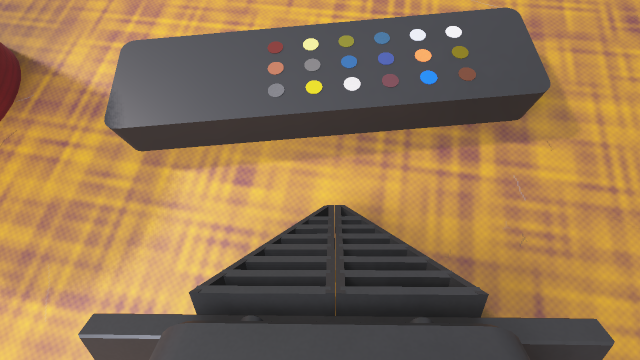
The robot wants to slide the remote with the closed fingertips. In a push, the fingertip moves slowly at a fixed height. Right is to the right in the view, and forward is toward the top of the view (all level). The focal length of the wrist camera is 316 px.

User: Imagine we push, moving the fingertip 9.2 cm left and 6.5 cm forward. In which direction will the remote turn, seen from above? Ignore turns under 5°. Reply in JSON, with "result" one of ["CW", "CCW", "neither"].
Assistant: {"result": "CW"}

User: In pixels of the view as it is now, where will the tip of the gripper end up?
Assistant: (130, 83)

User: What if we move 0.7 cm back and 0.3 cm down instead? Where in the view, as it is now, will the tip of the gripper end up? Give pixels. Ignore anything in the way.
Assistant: (335, 239)
